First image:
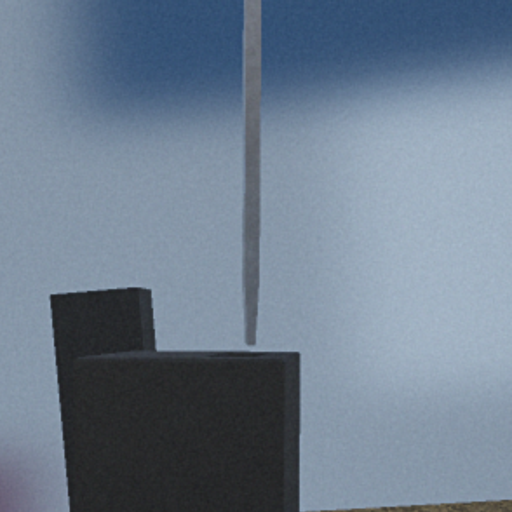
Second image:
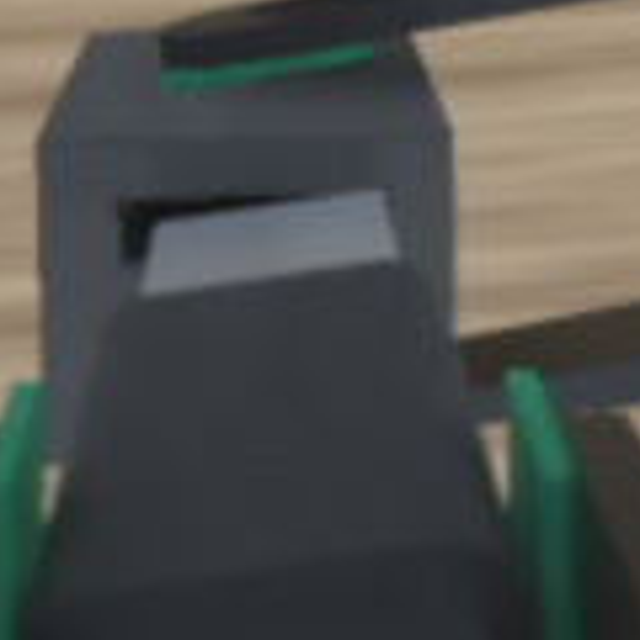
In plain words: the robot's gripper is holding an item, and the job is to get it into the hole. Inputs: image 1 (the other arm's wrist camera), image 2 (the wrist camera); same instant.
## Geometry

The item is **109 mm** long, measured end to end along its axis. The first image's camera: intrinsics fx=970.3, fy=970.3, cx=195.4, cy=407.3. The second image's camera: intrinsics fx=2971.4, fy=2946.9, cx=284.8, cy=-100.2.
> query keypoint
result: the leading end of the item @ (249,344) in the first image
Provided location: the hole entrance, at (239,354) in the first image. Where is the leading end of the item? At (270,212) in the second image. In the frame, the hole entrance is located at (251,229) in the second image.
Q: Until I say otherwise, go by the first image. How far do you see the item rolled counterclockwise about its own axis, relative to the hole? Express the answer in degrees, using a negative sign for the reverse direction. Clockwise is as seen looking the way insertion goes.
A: +8
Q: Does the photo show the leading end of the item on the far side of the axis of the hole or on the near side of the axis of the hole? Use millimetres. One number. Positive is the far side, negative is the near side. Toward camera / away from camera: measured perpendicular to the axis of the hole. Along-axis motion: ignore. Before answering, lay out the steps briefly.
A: Leading end at (249,344), hole at (239,354)
Gap along the axis ≈ 1.4 mm
Pushed straight in, it lands at (249,354)
Its miss has a component of 0.4 px to the near side
Scale that way ≈ 0.24 px/mm
Offset = 0.4 / 0.24 = 1.7 mm
=> -1.7
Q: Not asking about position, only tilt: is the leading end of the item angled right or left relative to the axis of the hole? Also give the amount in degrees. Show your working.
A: Leading end at (249,344)
30 mm back along its center line: (251,107)
If it were straight, that would be at (251,107)
The difference has a component of 0.0 px left
At about 7.9 px/mm, that's 0.0 / 7.9 = 0.0 mm
Its back end leans asin(0.0 / 30) = 0° that way
=> 0°
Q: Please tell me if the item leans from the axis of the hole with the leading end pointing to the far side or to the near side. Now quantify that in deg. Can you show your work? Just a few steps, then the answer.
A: If it were straight, the item would be seen about 89° from end-on
It's seen about 89° from end-on
Its back end leans 89 - 89 = 0°
=> 0°
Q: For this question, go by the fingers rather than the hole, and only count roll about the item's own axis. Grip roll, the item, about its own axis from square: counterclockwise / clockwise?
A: Counterclockwise
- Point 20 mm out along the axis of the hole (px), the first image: (240,200)
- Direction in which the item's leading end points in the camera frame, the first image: [0.00, 1.00, 0.09]
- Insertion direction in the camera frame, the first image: [0.00, 1.00, 0.09]
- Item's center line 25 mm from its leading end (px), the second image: (271,277)
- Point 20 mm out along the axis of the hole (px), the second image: (250,282)
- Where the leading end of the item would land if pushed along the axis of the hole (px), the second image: (270,208)
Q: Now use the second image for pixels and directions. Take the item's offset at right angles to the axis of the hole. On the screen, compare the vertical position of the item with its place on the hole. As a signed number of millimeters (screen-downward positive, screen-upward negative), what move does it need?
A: +1.6 mm
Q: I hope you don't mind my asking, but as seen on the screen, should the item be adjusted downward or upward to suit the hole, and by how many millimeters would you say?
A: Downward, 1.6 mm
